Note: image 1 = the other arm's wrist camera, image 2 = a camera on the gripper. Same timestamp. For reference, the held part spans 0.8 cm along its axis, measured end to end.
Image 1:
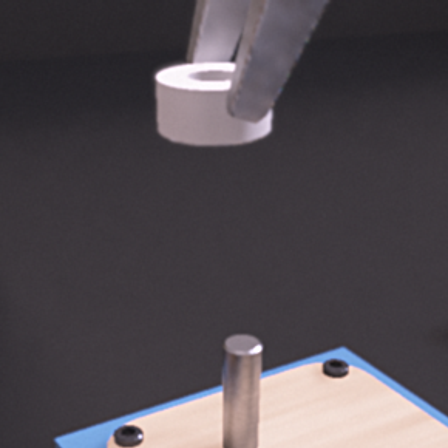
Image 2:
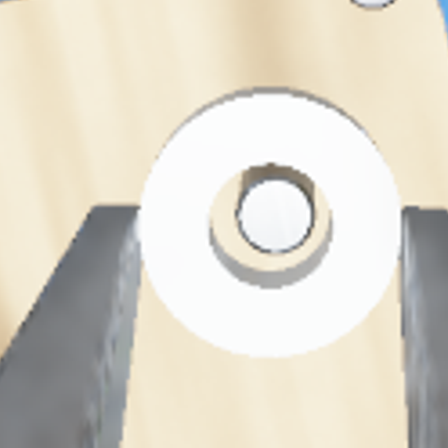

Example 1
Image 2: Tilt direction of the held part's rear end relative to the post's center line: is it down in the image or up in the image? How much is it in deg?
0 degrees
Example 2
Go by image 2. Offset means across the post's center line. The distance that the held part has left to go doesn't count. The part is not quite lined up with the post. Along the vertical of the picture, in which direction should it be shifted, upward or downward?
Downward
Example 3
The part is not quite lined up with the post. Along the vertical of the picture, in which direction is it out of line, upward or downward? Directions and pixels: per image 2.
Upward
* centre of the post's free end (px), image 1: (242, 343)
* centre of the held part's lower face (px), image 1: (214, 129)
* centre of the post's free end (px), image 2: (275, 215)
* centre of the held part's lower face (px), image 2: (269, 210)
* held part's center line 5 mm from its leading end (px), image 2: (270, 220)
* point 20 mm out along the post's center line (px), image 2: (273, 251)
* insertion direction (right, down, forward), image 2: [0.01, -0.04, 1.00]
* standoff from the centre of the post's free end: 0.037 m
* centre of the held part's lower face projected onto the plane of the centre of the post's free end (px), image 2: (274, 152)
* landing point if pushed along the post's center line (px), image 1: (213, 347)
